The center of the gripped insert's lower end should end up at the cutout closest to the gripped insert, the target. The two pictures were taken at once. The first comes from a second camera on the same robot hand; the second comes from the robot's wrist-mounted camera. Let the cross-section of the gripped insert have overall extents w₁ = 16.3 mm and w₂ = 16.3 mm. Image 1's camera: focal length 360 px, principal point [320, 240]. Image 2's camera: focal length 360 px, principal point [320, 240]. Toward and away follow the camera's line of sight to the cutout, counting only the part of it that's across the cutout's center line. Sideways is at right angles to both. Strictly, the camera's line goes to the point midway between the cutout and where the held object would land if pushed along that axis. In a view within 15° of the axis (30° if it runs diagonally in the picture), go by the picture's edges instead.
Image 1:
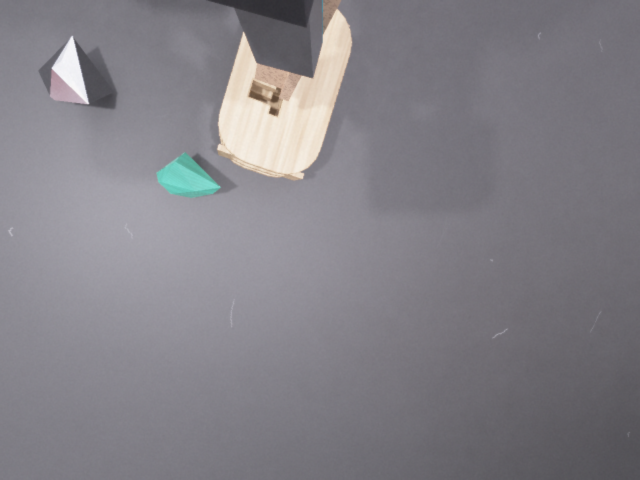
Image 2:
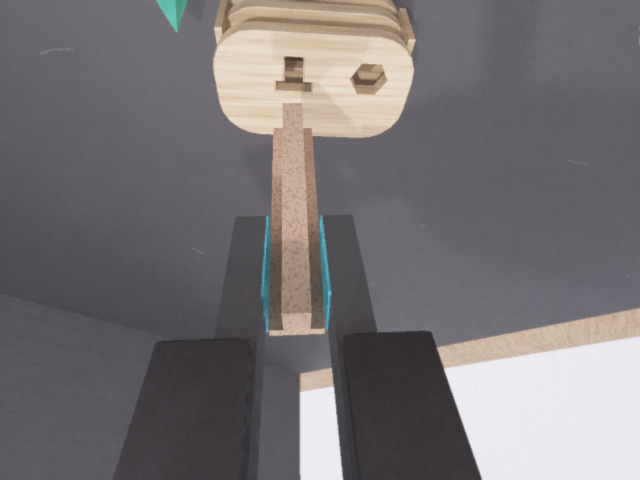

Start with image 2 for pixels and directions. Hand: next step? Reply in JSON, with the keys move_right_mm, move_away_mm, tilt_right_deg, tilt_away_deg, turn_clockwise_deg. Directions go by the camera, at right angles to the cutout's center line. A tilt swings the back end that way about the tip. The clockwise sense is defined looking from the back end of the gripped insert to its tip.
{"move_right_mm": 0.2, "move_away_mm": -0.4, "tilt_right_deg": -1, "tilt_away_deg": 2, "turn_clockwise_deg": 2}
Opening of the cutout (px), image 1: [267, 94]
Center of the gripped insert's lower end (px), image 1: [275, 76]
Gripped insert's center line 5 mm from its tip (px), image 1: [276, 72]
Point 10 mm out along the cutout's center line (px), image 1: [269, 89]
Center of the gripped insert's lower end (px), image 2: [292, 120]
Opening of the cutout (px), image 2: [293, 75]
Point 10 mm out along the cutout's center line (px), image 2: [293, 89]
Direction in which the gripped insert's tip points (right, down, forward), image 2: [-0.06, -0.83, 0.56]
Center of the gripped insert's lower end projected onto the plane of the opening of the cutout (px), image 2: [293, 76]
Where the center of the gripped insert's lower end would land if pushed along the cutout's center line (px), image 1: [267, 95]
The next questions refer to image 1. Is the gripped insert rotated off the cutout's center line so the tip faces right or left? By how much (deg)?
2° right
